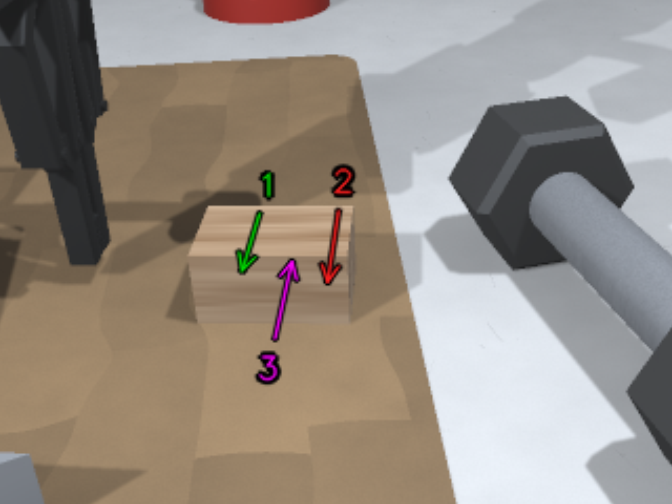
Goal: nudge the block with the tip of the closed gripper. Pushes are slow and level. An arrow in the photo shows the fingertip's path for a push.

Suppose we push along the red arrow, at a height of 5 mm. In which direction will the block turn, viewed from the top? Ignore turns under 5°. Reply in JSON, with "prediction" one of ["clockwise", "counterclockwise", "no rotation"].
{"prediction": "clockwise"}
